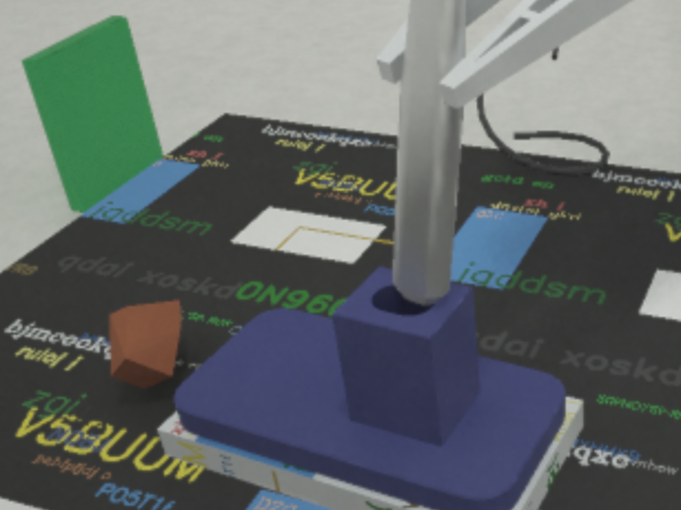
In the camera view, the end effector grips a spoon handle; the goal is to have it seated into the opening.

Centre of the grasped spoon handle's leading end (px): (420, 296)
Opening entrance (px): (403, 299)
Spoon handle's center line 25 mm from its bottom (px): (425, 214)
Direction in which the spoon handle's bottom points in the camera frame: [-0.11, 0.85, 0.52]
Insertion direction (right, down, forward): [0.02, 0.83, 0.56]

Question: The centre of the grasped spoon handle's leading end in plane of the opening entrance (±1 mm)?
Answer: Yes
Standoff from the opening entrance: 1 mm
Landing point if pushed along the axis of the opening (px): (420, 298)
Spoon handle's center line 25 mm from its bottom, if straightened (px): (411, 216)

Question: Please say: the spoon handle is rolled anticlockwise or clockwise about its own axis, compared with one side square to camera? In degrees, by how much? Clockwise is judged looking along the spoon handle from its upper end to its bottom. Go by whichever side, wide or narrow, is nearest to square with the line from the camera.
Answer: 29° clockwise

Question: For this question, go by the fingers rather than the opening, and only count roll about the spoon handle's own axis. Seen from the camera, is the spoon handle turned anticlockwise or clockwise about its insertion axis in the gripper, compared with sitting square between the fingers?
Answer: Anticlockwise

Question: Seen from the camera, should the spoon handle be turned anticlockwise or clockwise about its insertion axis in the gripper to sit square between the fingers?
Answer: Clockwise

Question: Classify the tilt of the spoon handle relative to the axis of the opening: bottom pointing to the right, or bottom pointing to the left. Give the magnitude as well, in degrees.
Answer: 8° left

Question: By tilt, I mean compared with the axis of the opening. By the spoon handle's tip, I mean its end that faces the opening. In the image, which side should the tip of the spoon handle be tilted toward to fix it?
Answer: Right

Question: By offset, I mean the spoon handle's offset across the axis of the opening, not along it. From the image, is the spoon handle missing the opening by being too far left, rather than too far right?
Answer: No

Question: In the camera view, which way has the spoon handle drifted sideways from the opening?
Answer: To the right
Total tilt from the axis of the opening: 8°
